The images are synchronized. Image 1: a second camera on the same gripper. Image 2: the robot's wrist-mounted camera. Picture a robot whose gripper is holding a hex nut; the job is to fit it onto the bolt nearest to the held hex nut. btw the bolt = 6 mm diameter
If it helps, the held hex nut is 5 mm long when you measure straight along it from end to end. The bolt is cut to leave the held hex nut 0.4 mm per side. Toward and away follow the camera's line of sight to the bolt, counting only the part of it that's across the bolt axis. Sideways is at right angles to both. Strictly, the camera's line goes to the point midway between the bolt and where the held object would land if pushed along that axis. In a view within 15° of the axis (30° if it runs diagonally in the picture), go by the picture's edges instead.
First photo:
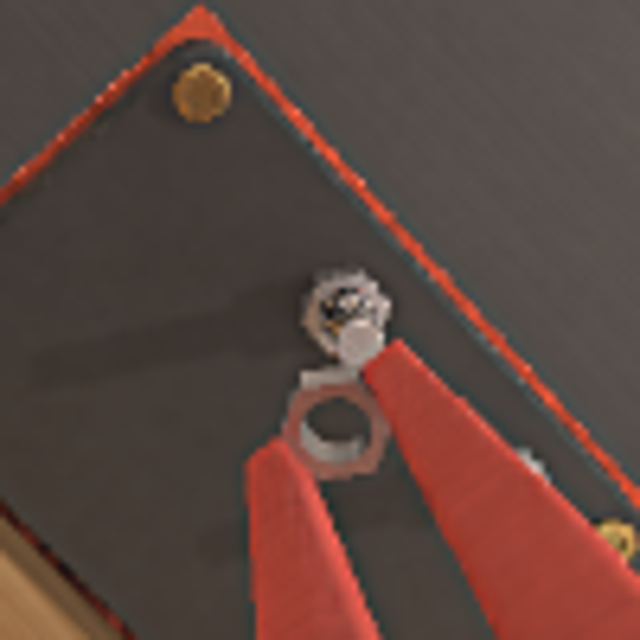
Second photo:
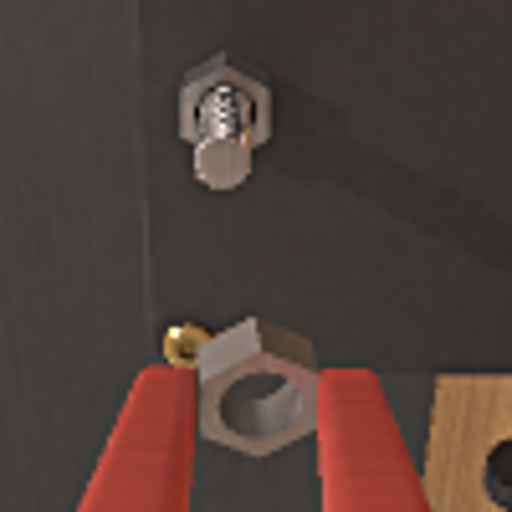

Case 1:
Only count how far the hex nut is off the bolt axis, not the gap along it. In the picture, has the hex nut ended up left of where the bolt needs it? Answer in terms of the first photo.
Yes
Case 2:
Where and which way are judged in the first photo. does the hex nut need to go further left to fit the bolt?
no
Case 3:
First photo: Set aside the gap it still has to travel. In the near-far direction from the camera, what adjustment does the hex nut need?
Move it farther from the camera.
